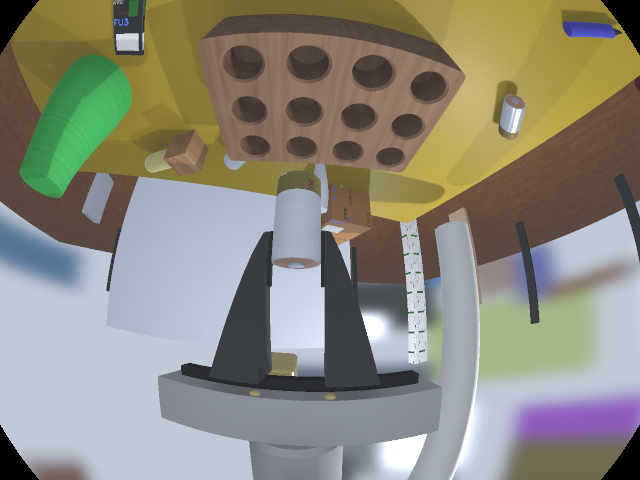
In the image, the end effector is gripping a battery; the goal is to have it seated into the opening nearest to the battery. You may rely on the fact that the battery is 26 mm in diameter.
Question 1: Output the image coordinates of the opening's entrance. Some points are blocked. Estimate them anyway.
(303, 112)
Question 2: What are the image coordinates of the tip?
(299, 182)
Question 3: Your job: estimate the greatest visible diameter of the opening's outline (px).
36
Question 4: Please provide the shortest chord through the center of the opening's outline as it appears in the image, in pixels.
26
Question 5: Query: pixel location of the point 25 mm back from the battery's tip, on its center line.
(297, 220)
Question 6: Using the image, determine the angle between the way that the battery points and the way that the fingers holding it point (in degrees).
0
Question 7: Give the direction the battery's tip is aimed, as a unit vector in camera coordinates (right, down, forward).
[0.00, -0.94, 0.33]
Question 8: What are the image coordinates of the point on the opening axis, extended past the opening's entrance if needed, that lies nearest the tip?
(297, 184)
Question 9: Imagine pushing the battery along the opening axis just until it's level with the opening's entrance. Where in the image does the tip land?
(304, 110)
